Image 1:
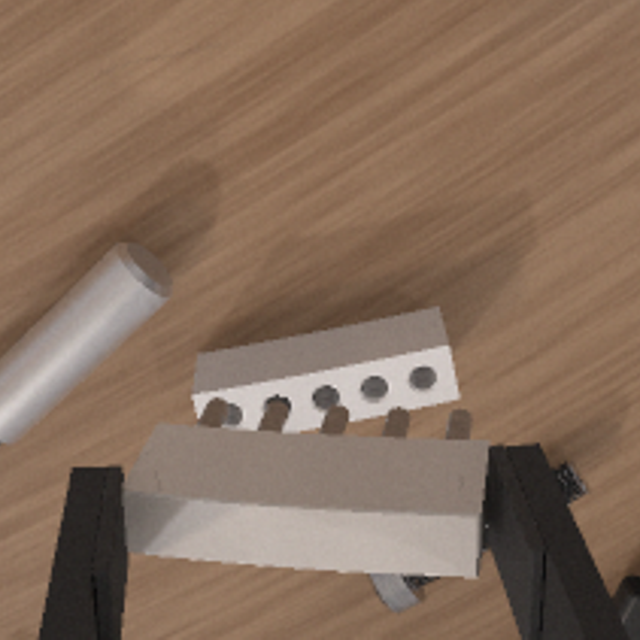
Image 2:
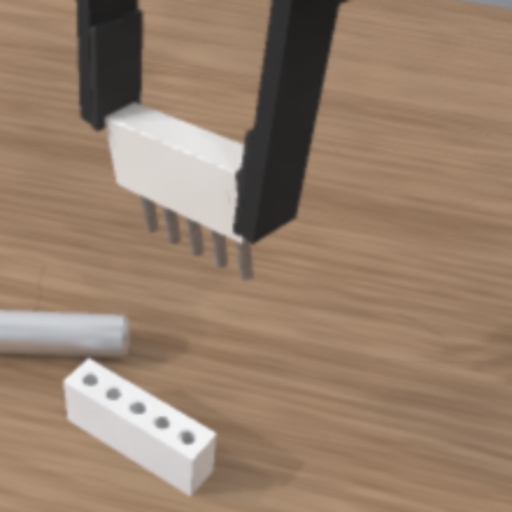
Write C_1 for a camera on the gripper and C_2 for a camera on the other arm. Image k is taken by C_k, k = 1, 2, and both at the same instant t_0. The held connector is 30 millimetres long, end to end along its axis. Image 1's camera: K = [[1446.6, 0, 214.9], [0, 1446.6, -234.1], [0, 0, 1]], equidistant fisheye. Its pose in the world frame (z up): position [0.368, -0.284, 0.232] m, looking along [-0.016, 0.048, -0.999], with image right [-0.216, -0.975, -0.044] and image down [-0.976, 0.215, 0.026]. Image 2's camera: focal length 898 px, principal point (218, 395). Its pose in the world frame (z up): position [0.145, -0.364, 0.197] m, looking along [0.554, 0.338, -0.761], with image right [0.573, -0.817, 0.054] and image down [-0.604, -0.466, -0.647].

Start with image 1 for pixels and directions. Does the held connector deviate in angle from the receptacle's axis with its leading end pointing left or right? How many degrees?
Right, 11°
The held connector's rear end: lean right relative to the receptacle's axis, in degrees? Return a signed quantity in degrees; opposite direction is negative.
-11
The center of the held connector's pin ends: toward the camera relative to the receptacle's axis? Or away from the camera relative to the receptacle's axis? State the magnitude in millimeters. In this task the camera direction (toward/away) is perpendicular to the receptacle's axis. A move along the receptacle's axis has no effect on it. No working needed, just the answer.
Toward, 19 mm
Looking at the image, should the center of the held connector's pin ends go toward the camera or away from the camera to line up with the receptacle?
Away
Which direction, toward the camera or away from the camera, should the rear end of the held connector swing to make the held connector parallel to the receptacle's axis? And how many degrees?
Toward, 2°
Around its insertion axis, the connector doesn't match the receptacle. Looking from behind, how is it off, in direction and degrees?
Clockwise by 10°
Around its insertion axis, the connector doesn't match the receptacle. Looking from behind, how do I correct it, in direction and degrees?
Counter-clockwise by 10°
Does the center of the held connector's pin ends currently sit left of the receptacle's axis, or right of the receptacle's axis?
Right
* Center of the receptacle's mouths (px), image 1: (326, 398)
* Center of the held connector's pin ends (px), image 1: (337, 414)
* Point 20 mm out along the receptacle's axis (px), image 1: (330, 456)
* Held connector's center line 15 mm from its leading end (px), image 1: (319, 472)
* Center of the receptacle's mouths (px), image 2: (138, 407)
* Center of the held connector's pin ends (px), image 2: (197, 251)
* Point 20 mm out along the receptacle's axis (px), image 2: (137, 354)
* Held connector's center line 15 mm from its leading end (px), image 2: (189, 195)
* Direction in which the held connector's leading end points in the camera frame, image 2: [0.10, 0.72, 0.68]
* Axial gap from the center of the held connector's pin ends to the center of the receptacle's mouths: 42 mm
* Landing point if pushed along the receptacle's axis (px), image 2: (192, 372)
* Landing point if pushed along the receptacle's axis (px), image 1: (328, 294)
